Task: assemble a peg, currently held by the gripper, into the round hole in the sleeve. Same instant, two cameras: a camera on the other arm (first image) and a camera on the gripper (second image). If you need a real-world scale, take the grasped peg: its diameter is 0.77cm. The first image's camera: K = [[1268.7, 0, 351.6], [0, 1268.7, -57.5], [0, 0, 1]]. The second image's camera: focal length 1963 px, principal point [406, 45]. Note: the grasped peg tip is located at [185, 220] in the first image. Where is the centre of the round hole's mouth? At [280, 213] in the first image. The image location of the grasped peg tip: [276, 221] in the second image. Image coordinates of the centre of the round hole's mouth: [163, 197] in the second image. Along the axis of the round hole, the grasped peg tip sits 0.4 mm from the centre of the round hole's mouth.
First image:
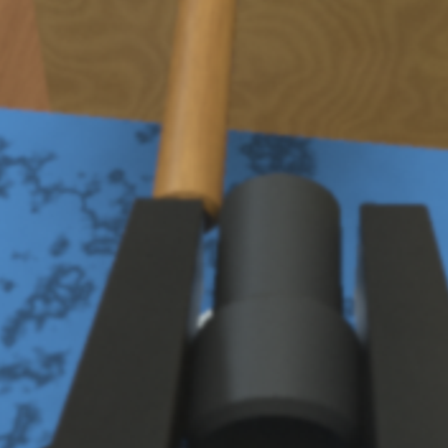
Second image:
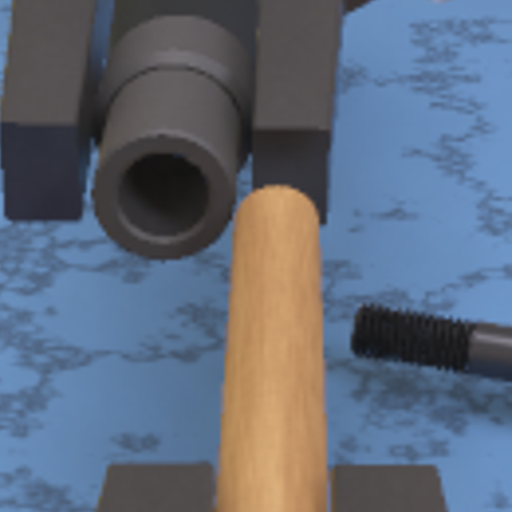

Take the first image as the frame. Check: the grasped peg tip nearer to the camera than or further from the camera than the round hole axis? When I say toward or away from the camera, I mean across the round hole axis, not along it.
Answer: Further
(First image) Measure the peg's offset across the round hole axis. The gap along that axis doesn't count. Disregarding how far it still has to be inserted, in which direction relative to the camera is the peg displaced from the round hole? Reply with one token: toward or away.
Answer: away
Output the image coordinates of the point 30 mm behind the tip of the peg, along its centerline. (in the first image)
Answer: [204, 36]
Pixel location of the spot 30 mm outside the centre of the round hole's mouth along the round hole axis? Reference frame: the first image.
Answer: [285, 30]
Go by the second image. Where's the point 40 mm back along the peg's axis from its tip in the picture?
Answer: [273, 452]
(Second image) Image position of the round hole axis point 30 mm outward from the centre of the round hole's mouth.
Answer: [138, 359]
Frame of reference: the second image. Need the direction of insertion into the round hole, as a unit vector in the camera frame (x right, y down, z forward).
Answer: [-0.05, -0.33, 0.94]
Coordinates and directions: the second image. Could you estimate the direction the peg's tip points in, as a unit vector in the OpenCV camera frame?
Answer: [-0.06, -0.33, 0.94]
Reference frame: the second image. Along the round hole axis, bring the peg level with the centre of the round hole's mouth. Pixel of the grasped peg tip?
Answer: [276, 219]
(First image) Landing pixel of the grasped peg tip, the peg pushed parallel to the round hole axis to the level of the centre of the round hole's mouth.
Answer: [185, 223]
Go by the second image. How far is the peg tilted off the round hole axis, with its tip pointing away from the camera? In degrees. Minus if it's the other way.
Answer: 0.5
